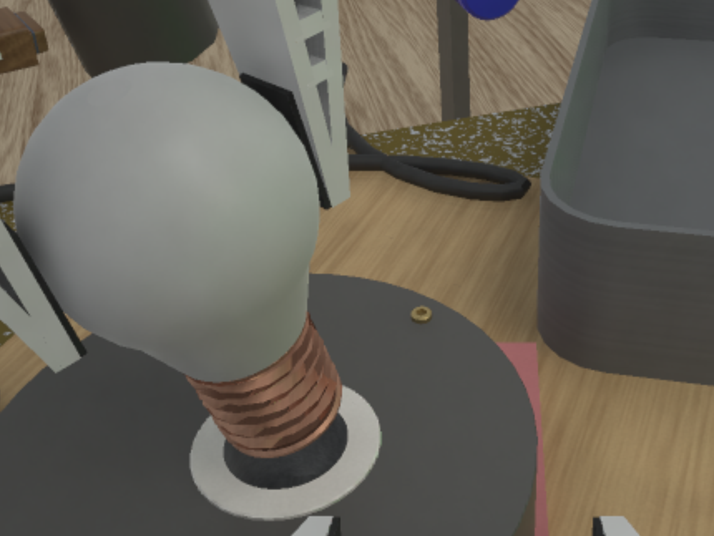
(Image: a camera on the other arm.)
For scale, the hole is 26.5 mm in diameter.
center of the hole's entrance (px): (286, 441)
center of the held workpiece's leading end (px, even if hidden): (283, 407)
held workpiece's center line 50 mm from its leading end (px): (186, 231)
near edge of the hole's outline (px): (295, 486)
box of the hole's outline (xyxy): [223, 398, 348, 489]
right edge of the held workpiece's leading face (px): (338, 387)
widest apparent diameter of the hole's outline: 127 px
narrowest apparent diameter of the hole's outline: 88 px
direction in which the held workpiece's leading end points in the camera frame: [0.17, 0.67, 0.72]
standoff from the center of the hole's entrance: 12 mm
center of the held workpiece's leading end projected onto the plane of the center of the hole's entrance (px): (291, 448)

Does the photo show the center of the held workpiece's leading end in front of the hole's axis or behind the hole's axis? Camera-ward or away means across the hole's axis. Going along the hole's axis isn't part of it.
in front

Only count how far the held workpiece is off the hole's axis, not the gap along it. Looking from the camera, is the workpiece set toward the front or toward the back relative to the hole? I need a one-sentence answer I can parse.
It is set toward the front.

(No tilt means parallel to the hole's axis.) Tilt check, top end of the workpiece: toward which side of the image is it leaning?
Left

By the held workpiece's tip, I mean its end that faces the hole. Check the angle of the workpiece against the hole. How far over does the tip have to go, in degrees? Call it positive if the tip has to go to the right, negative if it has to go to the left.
-11°

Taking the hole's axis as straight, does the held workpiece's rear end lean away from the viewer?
no

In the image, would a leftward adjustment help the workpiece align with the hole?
Yes
